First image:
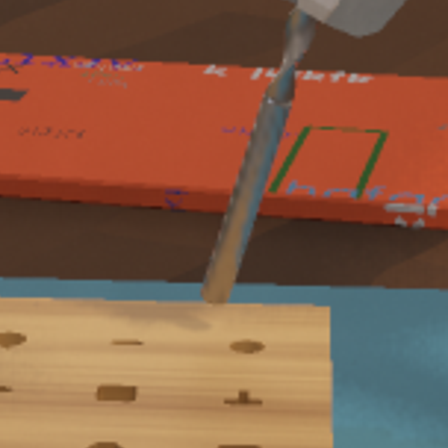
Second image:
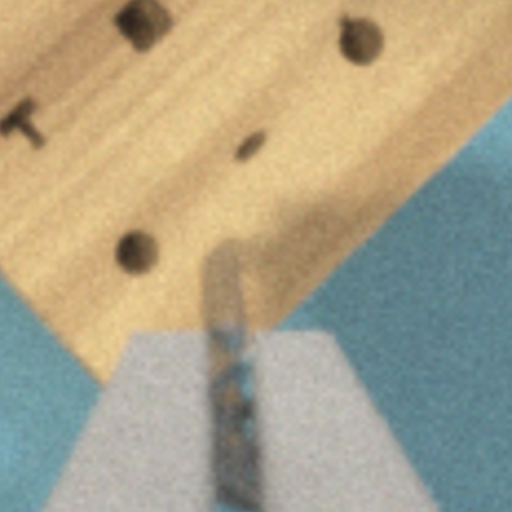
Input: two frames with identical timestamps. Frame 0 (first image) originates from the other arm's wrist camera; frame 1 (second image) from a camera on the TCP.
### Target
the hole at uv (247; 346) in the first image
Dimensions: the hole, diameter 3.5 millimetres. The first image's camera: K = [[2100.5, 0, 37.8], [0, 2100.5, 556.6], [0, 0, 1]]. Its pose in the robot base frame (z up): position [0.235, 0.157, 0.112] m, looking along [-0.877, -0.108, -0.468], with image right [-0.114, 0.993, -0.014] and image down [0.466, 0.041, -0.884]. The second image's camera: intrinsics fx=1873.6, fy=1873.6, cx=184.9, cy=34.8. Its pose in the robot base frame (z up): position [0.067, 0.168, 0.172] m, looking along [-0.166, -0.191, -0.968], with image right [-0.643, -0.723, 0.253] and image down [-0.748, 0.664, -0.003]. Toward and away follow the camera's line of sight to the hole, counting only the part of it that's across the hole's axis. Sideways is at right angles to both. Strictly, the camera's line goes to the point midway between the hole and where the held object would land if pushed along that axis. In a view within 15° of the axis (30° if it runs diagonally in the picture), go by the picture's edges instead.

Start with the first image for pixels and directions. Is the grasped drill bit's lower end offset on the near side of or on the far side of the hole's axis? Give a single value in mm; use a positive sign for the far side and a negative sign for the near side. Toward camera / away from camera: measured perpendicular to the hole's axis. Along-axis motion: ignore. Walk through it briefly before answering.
The first image: leading end at (213, 299), hole at (247, 346)
The second image: leading end at (219, 266), hole at (137, 253)
Let g be the gap along the axis, d the offset away from the first image's camera, and s the offset to the right in the first image
s ≈ -3.6 mm
In the first image it looks 4.8 mm out along the axis: 0.93 g + 0.38 d = 4.8
In the second image it looks 6.2 mm out along the axis: 0.25 g + 0.91 d - 0.34 s = 6.2
Solving: g = 3.3 mm, d = 4.6 mm
So: 4.6

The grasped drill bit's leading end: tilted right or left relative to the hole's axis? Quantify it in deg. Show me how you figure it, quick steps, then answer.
Leading end at (213, 299)
20 mm back along its center line: (269, 124)
If it were straight, that would be at (218, 111)
The difference has a component of 51.9 px right
At about 10.08 px/mm, that's 51.9 / 10.08 = 5.1 mm
Its tail end leans asin(5.1 / 20) = 15° that way, so its leading end points left
So: 15 degrees left

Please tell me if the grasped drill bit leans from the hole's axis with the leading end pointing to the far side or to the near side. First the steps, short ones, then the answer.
If it were straight, the grasped drill bit would be seen about 69° from end-on
It's seen about 64° from end-on
Its tail end leans 69 - 64 = 5° to the near side, so its leading end points to the far side
So: far side
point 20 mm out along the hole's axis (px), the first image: (253, 157)
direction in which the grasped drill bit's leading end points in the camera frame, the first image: [-0.23, 0.80, 0.55]
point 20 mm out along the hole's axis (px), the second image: (204, 285)
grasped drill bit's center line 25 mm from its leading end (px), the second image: (226, 355)
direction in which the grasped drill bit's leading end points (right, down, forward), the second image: [0.00, -0.11, 0.99]
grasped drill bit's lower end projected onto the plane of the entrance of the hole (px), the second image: (208, 261)
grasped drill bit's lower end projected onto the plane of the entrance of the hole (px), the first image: (212, 329)

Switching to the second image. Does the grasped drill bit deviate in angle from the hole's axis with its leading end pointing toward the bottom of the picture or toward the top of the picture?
up

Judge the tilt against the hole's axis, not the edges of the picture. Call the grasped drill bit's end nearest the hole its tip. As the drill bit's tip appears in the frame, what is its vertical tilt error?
Tip tilted up
